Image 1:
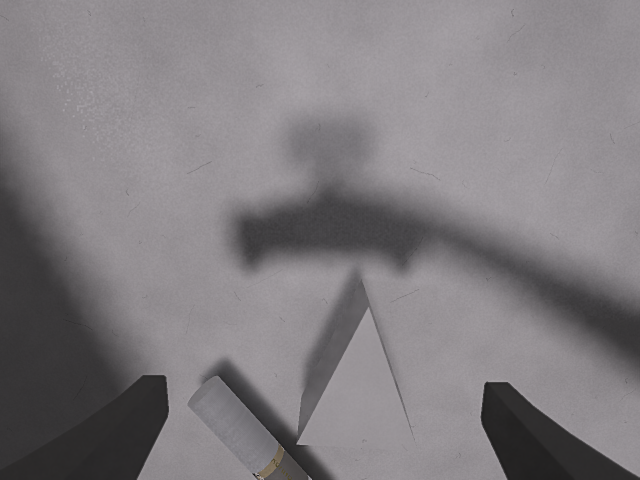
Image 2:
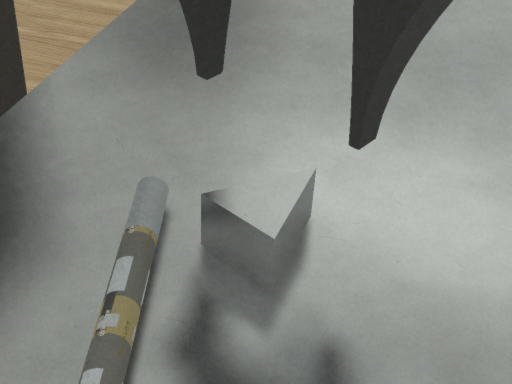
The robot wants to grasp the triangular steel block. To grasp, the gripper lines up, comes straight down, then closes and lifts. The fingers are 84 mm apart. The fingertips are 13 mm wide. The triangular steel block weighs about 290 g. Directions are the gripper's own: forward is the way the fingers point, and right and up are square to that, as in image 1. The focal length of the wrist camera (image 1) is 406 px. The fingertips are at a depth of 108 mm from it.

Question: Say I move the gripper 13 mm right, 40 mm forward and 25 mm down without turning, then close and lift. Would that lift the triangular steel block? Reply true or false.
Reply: true

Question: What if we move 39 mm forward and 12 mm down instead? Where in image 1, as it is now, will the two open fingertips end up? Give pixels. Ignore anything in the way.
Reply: (211, 359) and (439, 363)

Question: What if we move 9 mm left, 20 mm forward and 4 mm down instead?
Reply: (164, 367) and (428, 372)
